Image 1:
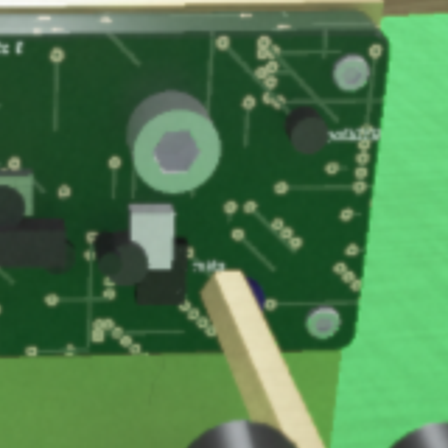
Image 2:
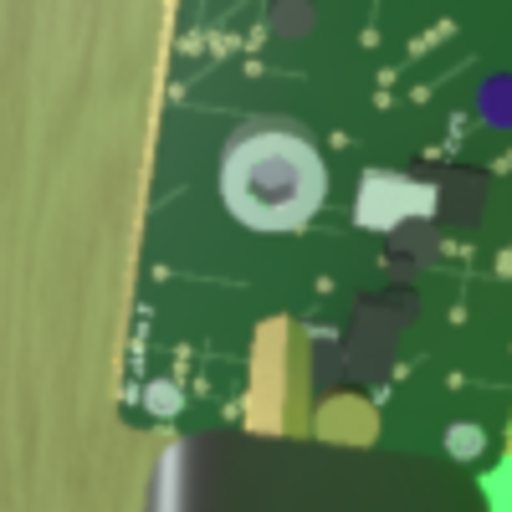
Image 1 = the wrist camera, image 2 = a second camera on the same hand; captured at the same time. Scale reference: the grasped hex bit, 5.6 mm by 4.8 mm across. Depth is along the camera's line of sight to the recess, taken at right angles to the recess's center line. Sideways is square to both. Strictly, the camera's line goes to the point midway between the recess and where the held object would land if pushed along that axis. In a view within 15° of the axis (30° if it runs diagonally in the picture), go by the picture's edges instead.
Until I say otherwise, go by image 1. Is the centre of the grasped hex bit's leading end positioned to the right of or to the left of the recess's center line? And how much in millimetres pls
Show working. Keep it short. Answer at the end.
Tip at x=225, y=291, recess at x=176, y=152
Gap along the axis ≈ 42.9 mm
Pushed straight in, it lands at x=170, y=152
Its miss has a component of 5.9 px to the left
Scale that way ≈ 7.73 px/mm
Offset = 5.9 / 7.73 = 0.8 mm
Answer: 0.8 mm left

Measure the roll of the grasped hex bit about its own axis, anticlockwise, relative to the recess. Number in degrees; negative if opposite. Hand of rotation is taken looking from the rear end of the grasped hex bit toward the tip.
0

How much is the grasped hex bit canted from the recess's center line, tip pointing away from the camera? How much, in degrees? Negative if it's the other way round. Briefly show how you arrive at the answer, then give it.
If it were straight, the grasped hex bit would be seen about 27° from end-on
It's seen about 25° from end-on
Its rear end leans 27 - 25 = 2° nearer to the camera, so its tip points further from the camera
Answer: +2

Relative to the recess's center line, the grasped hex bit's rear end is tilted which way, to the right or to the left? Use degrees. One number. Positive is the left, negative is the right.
-1
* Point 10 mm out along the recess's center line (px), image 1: x=188, y=180
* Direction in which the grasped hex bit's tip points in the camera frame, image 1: [-0.04, -0.46, 0.89]
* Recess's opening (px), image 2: x=273, y=182
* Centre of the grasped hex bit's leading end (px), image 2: x=281, y=340
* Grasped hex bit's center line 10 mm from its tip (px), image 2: x=279, y=385
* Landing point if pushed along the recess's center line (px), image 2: x=273, y=189

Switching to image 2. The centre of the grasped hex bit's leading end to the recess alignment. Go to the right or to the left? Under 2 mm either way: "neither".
neither
